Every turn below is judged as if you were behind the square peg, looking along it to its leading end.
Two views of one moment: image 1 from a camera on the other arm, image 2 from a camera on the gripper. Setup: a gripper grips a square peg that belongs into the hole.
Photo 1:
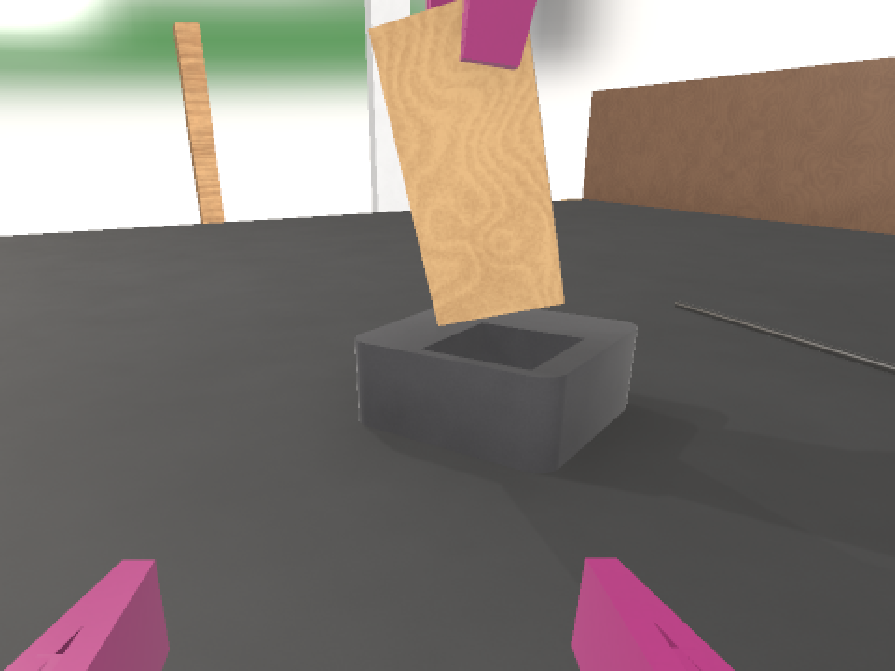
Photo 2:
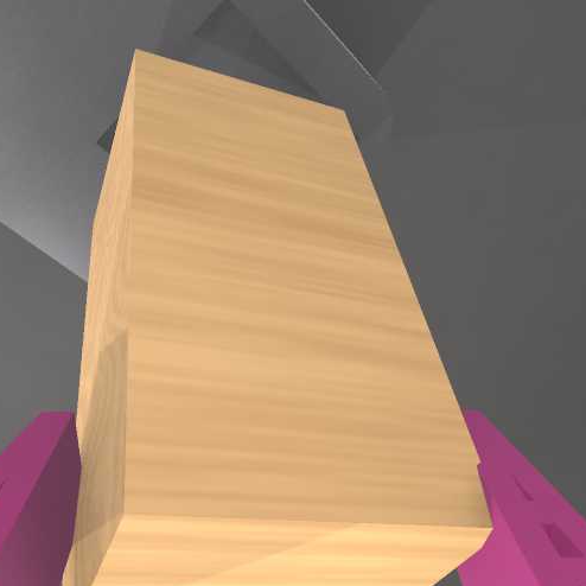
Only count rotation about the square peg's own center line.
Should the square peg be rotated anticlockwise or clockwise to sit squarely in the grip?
anticlockwise
